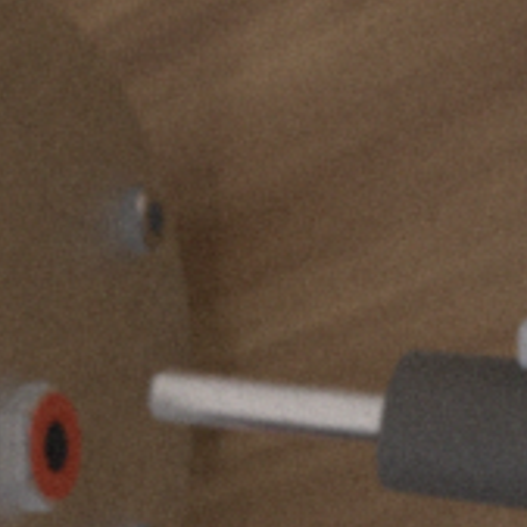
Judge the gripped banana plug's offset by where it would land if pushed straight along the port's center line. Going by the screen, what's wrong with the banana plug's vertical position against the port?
It's high
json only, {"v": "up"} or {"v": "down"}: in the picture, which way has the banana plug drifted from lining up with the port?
{"v": "up"}
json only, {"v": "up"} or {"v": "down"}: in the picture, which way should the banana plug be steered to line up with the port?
{"v": "down"}
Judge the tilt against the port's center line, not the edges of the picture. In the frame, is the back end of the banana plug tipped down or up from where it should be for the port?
down
